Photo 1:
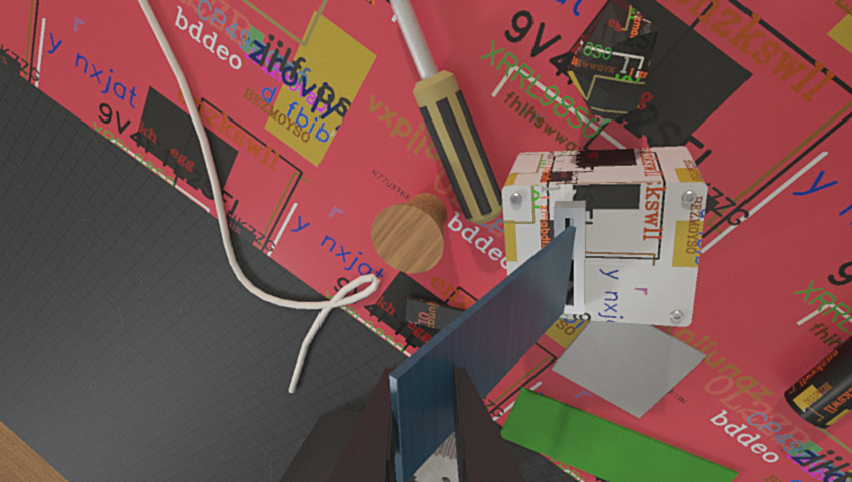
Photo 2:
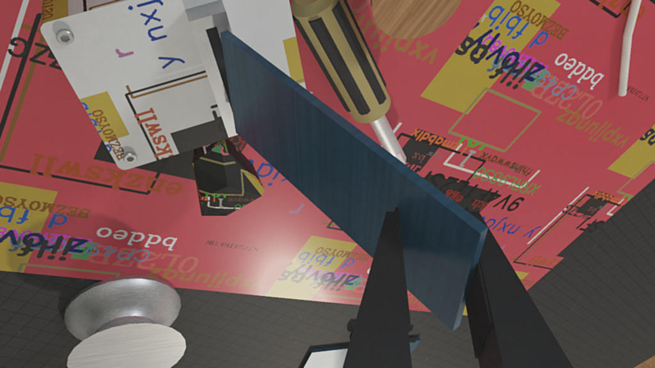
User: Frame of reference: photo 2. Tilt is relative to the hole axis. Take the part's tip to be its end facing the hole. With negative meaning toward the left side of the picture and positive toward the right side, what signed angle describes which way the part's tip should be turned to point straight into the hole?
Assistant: +21.8°
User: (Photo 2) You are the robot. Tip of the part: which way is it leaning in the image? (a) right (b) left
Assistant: b
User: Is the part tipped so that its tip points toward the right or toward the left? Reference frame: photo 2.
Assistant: Its tip points toward the left.
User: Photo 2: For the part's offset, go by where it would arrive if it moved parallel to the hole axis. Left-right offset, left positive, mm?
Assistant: -0.8 mm
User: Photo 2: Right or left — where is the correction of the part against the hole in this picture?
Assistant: Left
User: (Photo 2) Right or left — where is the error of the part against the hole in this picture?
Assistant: Right
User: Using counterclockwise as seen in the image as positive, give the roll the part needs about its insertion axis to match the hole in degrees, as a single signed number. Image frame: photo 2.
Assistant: 7.2
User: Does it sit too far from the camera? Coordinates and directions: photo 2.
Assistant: No.
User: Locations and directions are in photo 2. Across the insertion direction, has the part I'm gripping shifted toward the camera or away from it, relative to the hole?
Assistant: It has shifted toward the camera.
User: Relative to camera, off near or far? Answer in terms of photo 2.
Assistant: Near
